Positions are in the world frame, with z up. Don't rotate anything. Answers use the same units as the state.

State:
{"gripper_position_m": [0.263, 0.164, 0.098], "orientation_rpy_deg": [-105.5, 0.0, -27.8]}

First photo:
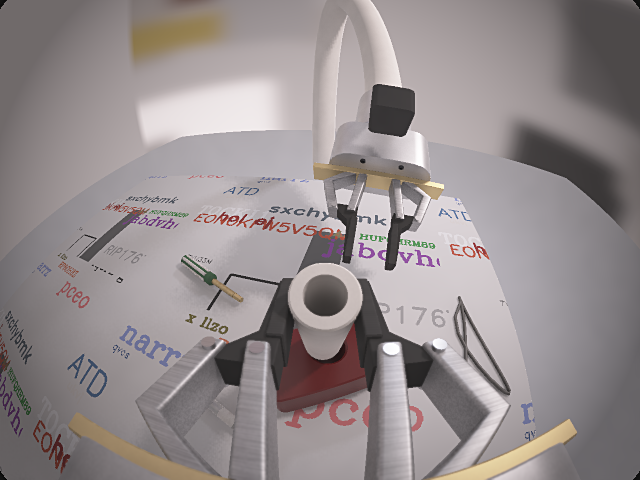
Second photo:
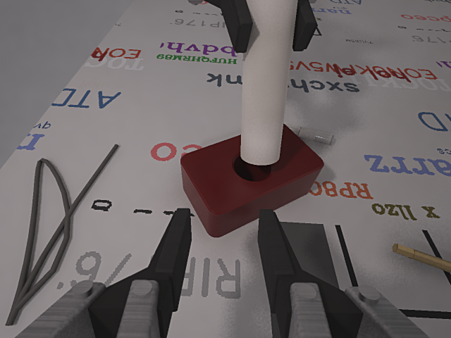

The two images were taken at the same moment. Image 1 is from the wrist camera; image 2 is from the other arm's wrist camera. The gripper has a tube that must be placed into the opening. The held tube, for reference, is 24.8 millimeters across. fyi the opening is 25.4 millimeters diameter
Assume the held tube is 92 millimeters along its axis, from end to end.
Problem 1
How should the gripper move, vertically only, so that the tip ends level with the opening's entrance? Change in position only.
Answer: [0.000, 0.000, -0.008]
